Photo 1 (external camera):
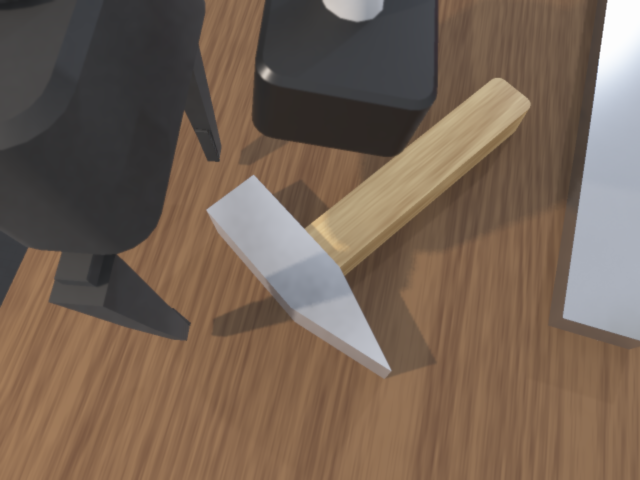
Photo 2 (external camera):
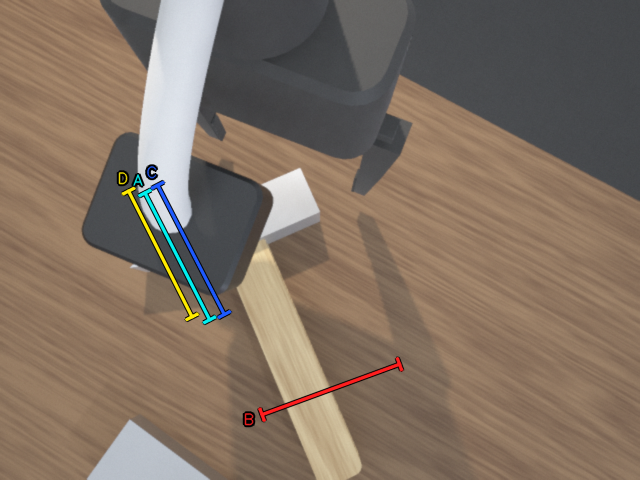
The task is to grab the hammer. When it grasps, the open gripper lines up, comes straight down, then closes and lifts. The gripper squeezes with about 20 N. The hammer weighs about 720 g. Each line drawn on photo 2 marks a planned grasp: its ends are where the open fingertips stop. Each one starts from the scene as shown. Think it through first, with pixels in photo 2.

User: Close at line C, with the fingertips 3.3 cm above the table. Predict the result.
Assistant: Open fingertips: (157, 185) and (224, 314)
Way in: clear.
Between the pads: nothing. They close 0.2 cm short of it.
Answer: The fingers miss it, and close on air.

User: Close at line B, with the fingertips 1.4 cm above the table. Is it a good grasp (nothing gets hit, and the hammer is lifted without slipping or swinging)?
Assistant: Open fingertips: (262, 414) and (399, 364)
Way in: clear.
The fingers overlap it by 0.9 cm from their tips.
Width at the pads: 2.9 cm
Once gripped, the pads press on it about 10° from head-on.
Weight: about 720 g
Center of mass: (246, 235), 10.7 cm horizontally from the middle of where it's gripped
That's more twist than the pads can resist.
Answer: No
